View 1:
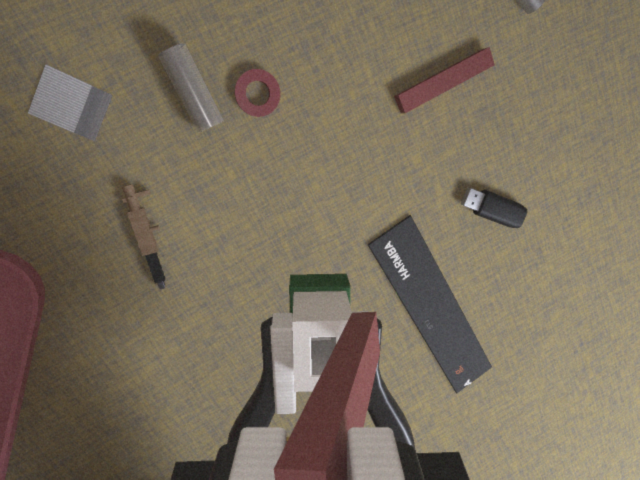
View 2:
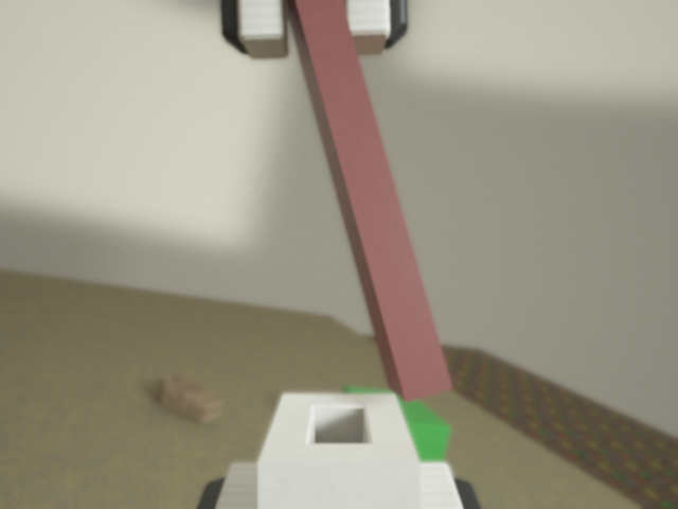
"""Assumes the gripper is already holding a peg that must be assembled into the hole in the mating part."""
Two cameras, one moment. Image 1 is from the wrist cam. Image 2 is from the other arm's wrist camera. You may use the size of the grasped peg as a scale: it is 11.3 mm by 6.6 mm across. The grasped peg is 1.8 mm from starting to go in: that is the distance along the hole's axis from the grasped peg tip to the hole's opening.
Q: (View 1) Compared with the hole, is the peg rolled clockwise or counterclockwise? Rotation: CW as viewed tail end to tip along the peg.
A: counterclockwise
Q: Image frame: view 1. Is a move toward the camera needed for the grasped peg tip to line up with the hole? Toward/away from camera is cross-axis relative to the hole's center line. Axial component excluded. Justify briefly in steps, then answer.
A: View 1: tip at (365, 332), hole at (323, 356)
View 2: tip at (418, 387), hole at (339, 422)
Let g be the gap along the axis, d the offset away from view 1's camera, and s the offset to the right in view 1
s ≈ 12.7 mm
In view 1 it looks -5.2 mm out along the axis: 0.5 g + 0.86 d - 0.09 s = -5.2
In view 2 it looks 4.6 mm out along the axis: 0.93 g - 0.37 d + 0.07 s = 4.6
Solving: g = 1.7 mm, d = -5.7 mm
So: no
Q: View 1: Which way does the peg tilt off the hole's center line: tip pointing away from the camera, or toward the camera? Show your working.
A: Tip at (365, 332)
50 mm back along its center line: (329, 439)
If it were straight, that would be at (412, 477)
The difference has a component of 43.1 px toward the camera
At about 5.29 px/mm, that's 43.1 / 5.29 = 8.1 mm
Its tail end leans asin(8.1 / 50) = 9° that way, so its tip points away from the camera
So: away
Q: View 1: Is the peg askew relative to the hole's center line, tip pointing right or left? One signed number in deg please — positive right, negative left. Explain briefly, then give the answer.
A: Tip at (365, 332)
50 mm back along its center line: (329, 439)
If it were straight, that would be at (412, 477)
The difference has a component of 73.9 px left
At about 6.34 px/mm, that's 73.9 / 6.34 = 11.7 mm
Its tail end leans asin(11.7 / 50) = 14° that way, so its tip points right
So: +14
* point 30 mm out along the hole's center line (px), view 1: (330, 430)
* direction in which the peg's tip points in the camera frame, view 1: [0.22, -0.13, 0.97]
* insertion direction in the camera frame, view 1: [-0.04, -0.25, 0.97]
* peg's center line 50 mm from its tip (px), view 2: (328, 66)
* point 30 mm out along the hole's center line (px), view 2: (339, 183)
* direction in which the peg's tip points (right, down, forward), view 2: [0.26, 0.96, -0.09]
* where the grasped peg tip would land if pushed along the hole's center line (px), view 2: (418, 400)
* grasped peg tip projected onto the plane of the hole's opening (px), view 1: (365, 329)
